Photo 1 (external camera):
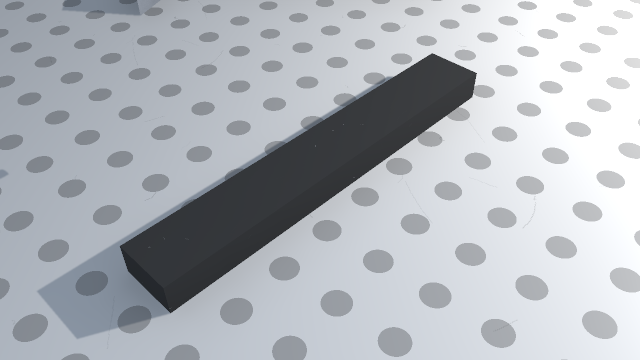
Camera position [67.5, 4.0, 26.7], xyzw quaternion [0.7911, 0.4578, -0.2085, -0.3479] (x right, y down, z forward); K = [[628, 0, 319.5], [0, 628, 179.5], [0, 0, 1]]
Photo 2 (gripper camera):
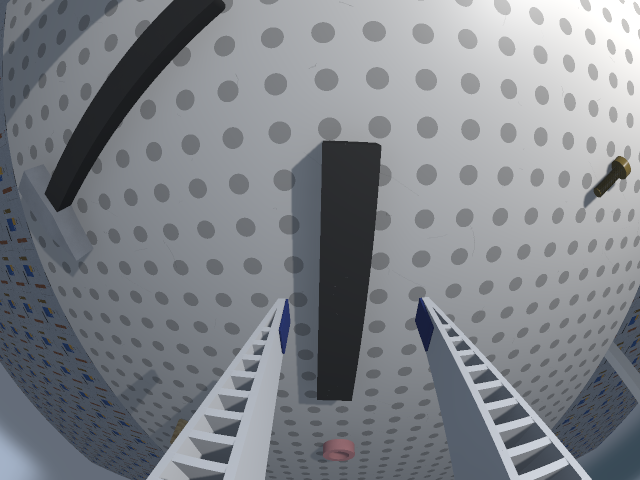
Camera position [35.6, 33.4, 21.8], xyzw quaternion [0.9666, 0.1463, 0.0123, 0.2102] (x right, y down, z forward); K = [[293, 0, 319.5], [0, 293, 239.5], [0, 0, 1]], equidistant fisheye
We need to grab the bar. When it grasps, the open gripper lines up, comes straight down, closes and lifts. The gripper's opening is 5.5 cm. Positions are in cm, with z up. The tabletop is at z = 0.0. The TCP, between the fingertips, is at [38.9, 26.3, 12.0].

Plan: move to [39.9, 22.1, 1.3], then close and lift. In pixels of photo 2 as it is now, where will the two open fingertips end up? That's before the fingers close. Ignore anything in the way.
[305, 272] and [372, 272]

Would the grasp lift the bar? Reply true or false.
true

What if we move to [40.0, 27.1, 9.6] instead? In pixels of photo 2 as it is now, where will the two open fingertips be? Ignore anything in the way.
[320, 274] and [429, 273]

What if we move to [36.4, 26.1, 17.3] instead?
[186, 399] and [376, 412]
